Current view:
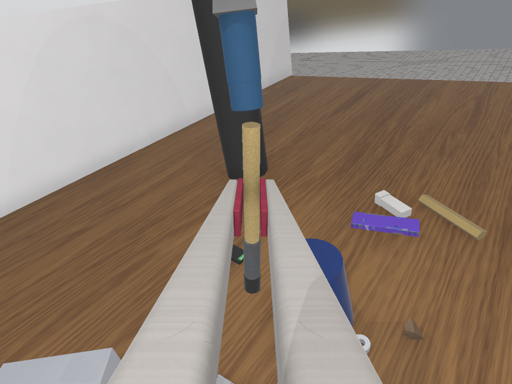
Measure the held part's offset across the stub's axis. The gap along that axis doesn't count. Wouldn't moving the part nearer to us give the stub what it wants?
No

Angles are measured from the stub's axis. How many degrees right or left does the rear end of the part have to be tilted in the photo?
6.0° right.

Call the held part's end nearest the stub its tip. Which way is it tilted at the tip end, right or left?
right

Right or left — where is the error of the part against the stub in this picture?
Left

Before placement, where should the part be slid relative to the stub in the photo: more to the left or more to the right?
It should be slid more to the right.

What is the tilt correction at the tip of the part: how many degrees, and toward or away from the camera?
7.5° away from the camera
